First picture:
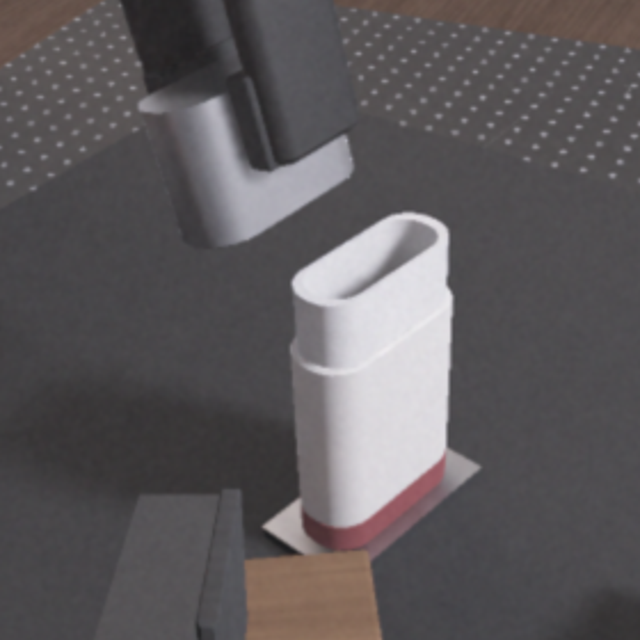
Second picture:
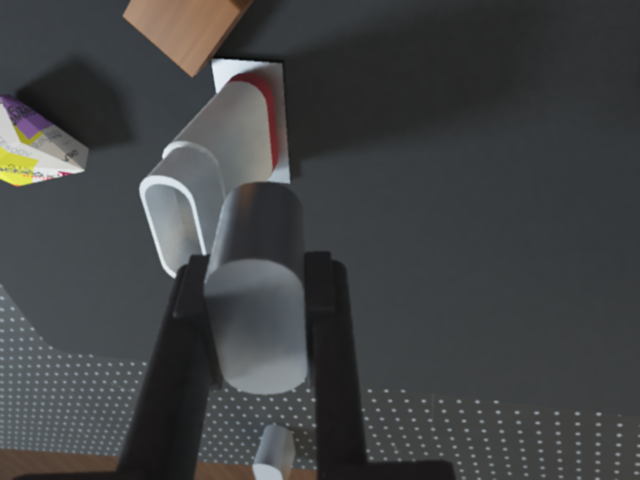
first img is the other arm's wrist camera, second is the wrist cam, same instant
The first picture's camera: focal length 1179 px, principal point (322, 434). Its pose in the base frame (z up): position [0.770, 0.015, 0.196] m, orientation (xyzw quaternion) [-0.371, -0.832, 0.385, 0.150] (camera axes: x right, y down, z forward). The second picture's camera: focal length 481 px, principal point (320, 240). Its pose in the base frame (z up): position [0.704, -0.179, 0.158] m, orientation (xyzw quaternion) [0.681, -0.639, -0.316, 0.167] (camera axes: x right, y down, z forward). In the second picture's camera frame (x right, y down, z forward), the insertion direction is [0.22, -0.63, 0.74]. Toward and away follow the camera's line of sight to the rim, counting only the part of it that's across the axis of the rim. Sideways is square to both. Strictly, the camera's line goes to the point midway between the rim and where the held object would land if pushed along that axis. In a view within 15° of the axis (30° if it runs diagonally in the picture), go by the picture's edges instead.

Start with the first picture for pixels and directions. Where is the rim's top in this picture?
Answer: (372, 257)
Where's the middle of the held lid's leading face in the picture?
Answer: (270, 202)
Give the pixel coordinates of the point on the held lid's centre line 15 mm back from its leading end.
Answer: (250, 134)
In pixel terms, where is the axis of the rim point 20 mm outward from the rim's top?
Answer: (371, 166)
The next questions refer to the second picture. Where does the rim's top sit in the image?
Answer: (176, 234)
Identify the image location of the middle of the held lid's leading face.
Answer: (267, 251)
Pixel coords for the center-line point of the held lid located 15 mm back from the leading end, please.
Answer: (263, 292)
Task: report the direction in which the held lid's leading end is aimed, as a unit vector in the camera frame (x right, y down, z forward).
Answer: [-0.03, -0.62, 0.79]
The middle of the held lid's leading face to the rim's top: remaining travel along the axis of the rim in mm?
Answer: 2.9 mm
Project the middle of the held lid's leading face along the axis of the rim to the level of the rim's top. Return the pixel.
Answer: (270, 244)
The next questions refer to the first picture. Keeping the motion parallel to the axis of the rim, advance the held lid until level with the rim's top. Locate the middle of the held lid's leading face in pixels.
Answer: (271, 214)
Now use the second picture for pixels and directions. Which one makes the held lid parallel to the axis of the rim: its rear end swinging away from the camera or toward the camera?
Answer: away
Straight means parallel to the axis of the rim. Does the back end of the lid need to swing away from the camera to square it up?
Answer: Yes
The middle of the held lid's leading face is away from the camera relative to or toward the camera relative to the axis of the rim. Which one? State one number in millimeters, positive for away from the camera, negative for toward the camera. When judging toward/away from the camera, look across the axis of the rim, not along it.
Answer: -14.7
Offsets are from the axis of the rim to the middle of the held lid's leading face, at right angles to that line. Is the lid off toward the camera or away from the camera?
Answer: toward the camera
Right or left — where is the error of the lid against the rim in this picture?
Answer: Right
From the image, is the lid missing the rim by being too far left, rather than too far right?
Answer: No
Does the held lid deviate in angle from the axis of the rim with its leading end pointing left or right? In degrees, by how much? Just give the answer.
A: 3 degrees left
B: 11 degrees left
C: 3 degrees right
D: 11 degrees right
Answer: B
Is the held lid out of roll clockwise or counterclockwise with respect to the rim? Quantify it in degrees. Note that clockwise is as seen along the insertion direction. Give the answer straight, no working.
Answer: 0 degrees
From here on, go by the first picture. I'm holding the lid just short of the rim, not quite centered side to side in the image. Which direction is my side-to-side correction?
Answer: Rightward.
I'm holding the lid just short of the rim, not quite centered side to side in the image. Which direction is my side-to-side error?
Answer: Leftward.
